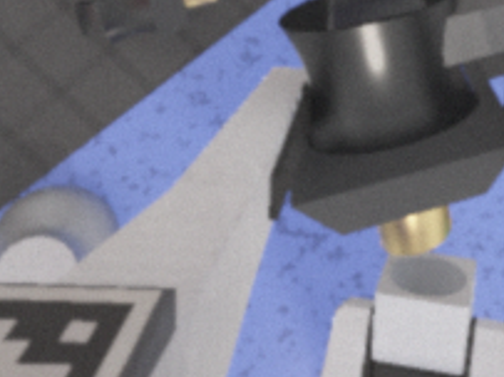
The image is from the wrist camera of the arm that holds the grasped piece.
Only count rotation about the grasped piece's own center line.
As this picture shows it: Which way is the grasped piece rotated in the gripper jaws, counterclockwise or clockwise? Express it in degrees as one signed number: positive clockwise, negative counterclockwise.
-13

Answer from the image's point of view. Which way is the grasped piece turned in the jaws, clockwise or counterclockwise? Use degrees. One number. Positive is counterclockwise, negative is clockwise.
13
